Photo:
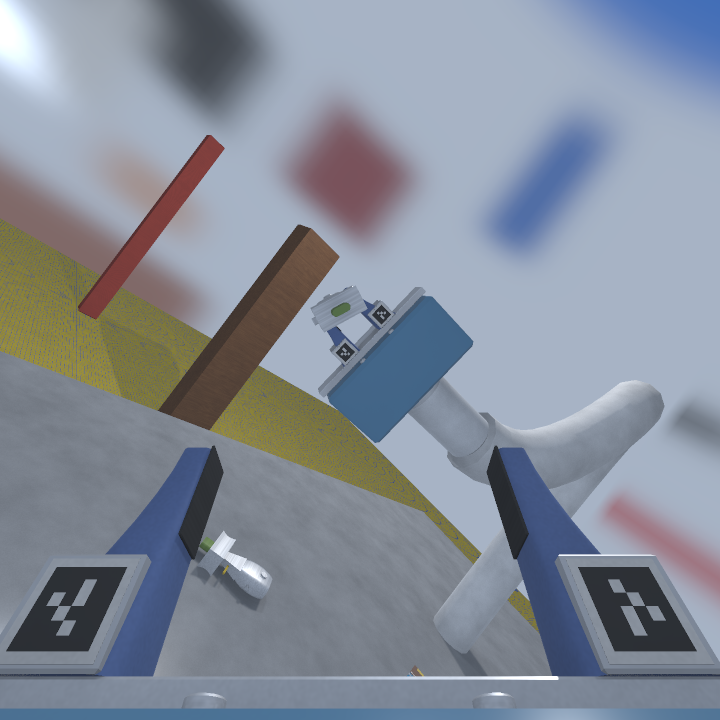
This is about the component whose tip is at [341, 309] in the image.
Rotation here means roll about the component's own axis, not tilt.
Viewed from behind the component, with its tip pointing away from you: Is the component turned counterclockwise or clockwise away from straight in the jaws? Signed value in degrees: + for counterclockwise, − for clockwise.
18
